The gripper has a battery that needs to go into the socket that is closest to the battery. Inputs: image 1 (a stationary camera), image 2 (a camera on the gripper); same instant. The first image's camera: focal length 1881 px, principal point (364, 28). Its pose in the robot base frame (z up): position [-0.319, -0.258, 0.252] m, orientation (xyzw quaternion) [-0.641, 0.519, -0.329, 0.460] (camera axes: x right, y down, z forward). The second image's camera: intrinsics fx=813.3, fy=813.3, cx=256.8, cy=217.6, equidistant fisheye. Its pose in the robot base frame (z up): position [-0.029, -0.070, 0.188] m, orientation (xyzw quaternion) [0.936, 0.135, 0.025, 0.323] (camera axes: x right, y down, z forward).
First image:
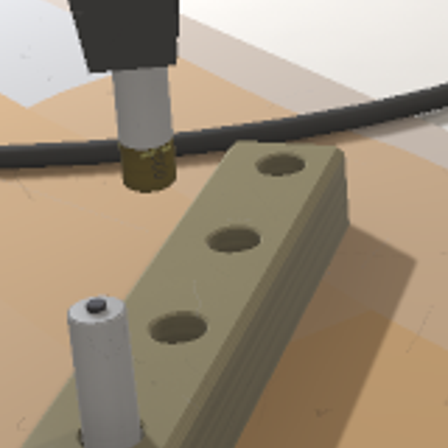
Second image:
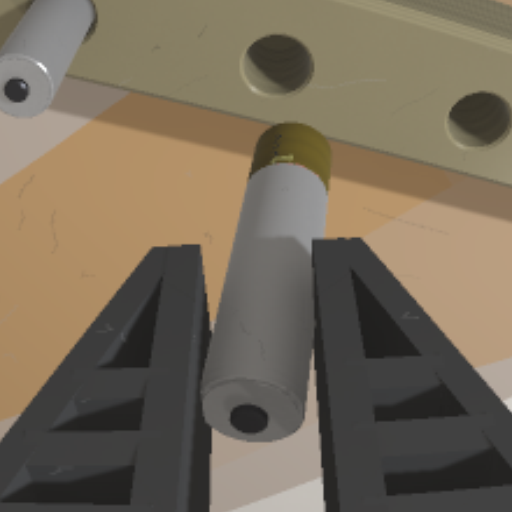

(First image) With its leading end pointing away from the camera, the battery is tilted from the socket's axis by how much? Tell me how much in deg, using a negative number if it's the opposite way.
5

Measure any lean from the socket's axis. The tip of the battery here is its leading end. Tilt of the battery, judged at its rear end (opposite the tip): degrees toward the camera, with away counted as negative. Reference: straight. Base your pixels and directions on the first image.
5°

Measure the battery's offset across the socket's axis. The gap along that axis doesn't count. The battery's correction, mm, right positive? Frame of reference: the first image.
2.5 mm

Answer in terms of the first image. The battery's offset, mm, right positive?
-2.5 mm

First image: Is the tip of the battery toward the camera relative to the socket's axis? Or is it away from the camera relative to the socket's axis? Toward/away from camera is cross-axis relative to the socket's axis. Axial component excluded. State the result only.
Away

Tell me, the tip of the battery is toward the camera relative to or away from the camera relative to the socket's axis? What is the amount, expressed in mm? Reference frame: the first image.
3.2 mm away
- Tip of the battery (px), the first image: (150, 180)
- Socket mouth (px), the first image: (178, 327)
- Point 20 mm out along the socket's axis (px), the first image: (169, 237)
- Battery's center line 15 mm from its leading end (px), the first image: (143, 112)
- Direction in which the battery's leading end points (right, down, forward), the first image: [0.03, 0.90, 0.44]
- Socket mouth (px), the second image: (276, 66)
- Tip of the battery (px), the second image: (293, 153)
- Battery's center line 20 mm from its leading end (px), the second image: (277, 249)
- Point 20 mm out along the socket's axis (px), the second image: (273, 127)
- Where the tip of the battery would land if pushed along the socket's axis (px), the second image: (294, 52)
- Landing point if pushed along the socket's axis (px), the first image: (165, 320)
